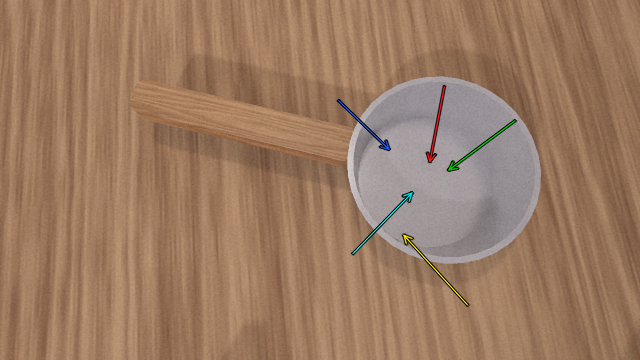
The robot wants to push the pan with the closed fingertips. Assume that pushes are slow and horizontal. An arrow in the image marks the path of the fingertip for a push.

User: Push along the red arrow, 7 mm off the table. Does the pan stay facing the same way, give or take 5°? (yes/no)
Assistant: no
